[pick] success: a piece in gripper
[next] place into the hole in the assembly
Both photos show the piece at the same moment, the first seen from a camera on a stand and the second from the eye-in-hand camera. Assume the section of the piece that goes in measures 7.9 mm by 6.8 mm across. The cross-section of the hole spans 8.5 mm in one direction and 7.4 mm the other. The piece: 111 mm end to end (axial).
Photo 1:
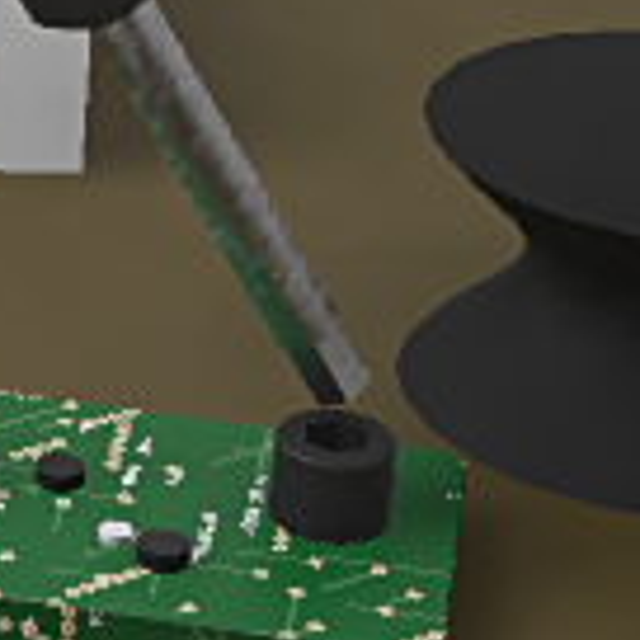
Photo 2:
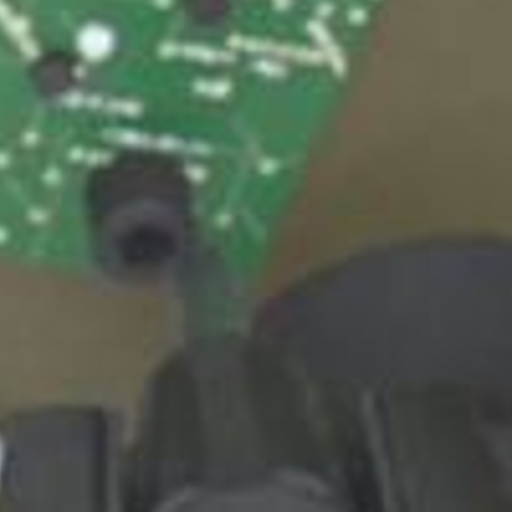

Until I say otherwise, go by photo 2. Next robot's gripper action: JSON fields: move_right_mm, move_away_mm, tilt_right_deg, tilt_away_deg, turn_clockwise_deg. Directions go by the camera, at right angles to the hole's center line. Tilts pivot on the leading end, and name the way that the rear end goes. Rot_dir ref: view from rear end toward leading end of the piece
{"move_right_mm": -6.8, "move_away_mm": -2.9, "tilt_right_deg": 1, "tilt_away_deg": 32, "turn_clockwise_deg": 18}
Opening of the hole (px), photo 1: [336, 436]
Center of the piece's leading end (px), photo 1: [342, 387]
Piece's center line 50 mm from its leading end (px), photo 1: [156, 74]
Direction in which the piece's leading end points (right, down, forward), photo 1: [0.50, 0.75, 0.44]
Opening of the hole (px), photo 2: [145, 246]
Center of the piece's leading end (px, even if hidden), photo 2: [203, 268]
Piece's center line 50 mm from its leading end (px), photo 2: [221, 379]
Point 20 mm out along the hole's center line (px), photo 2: [164, 360]
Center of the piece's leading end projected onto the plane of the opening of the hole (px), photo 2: [200, 253]
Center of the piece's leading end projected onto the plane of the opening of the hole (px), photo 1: [340, 407]
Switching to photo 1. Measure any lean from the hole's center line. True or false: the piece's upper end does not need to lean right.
false
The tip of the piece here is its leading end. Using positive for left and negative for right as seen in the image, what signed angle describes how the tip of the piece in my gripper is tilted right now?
-29°
